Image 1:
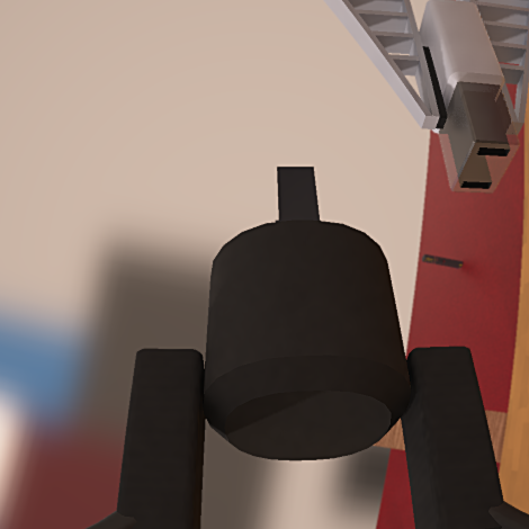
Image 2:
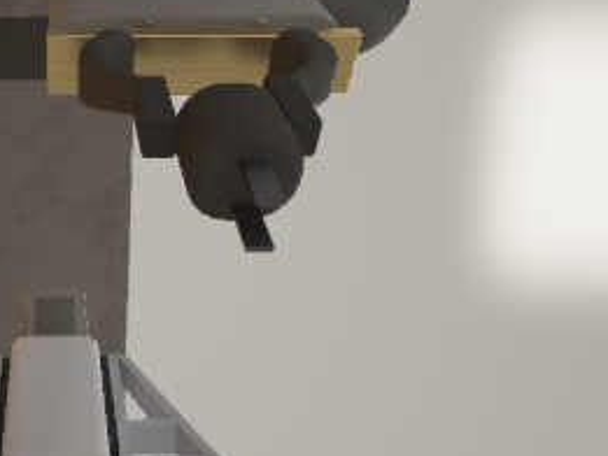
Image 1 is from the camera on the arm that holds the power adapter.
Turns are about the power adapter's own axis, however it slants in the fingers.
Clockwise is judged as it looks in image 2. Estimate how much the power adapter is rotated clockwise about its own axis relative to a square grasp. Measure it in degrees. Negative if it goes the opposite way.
0
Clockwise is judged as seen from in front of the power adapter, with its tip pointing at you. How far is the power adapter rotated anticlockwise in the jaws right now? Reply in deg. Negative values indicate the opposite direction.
0
